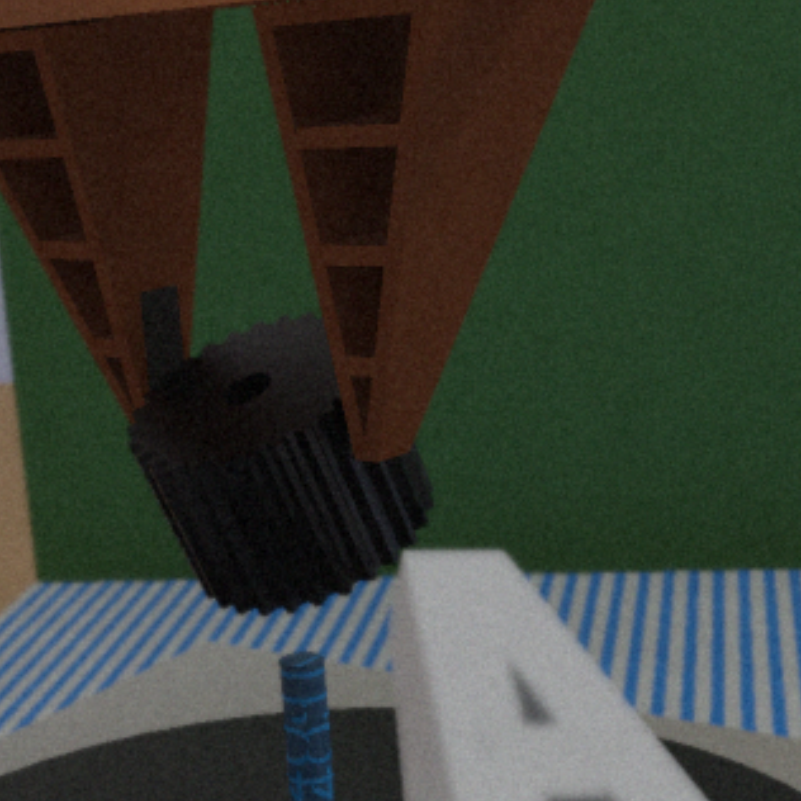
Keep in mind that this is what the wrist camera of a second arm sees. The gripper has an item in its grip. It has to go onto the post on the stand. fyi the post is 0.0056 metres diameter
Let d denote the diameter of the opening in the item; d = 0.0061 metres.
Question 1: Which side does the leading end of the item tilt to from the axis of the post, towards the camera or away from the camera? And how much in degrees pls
Away, 19 degrees
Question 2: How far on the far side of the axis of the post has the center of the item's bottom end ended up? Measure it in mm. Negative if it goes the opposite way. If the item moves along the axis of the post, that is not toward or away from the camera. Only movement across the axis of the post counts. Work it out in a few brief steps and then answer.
Leading end at [314, 533], post at [301, 658]
Gap along the axis ≈ 16.1 mm
Pushed straight on, it lands at [323, 657]
Its miss has a component of 0.3 px towards the camera
Scale that way ≈ 2.56 px/mm
Offset = 0.3 / 2.56 = 0.1 mm
=> -0.1
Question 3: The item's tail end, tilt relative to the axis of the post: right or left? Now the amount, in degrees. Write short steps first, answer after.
Leading end at [314, 533]
20 mm back along its center line: [253, 402]
If it were straight, that would be at [302, 371]
The difference has a component of 50.7 px left
At about 8.52 px/mm, that's 50.7 / 8.52 = 6.0 mm
Its tail end leans asin(6.0 / 20) = 17° that way, so its leading end points right
=> Left, 17 degrees
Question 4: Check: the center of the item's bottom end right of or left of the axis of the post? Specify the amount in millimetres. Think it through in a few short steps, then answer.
Leading end at [314, 533], post at [301, 658]
Gap along the axis ≈ 16.1 mm
Pushed straight on, it lands at [323, 657]
Its miss has a component of 21.6 px right
Scale that way ≈ 8.05 px/mm
Offset = 21.6 / 8.05 = 2.7 mm
=> Right, 2.7 mm
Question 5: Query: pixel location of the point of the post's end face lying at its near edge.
[302, 666]
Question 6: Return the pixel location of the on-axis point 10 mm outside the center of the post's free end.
[295, 582]
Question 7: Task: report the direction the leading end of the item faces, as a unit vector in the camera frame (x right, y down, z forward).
[0.42, 0.74, 0.53]
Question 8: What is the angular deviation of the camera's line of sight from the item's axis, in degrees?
58 degrees
